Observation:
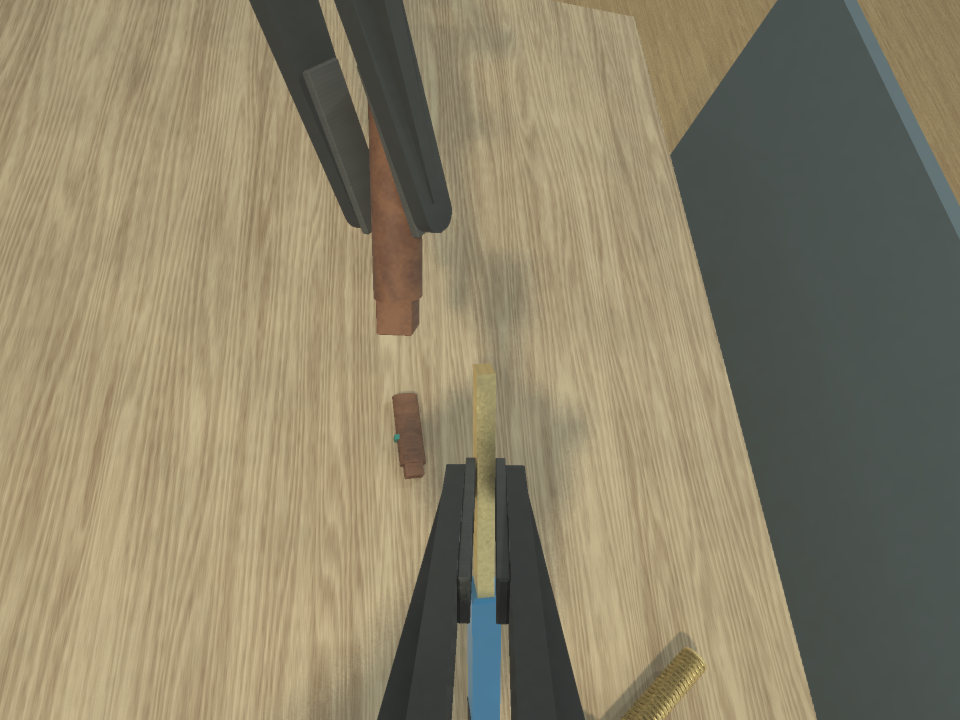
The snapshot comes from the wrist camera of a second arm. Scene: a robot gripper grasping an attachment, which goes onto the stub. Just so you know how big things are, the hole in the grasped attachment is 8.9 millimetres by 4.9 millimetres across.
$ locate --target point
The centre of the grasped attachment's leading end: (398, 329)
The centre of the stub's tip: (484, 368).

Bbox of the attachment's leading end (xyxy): [376, 322, 420, 336]
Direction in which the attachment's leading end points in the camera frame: [-0.02, 0.95, 0.30]
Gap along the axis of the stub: 1 mm
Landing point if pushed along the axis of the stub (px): (399, 333)
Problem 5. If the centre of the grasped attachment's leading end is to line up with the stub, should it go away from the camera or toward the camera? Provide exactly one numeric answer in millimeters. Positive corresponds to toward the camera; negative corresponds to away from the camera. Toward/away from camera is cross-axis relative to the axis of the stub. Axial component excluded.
+35
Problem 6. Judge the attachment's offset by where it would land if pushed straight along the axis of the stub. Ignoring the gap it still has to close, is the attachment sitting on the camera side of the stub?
No
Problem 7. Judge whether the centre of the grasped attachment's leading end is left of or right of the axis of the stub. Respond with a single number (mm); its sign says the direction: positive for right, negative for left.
-21
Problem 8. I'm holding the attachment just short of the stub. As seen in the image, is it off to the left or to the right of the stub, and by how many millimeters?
To the left, 21 mm
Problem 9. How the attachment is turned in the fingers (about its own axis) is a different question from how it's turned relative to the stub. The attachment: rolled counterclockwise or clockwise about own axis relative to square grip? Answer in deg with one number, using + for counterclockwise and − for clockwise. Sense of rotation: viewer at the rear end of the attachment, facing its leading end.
+31
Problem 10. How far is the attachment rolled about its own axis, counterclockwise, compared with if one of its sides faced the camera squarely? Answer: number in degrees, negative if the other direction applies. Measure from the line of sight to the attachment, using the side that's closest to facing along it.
-11
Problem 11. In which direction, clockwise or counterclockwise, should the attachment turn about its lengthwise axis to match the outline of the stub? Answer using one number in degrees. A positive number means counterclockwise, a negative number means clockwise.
+11
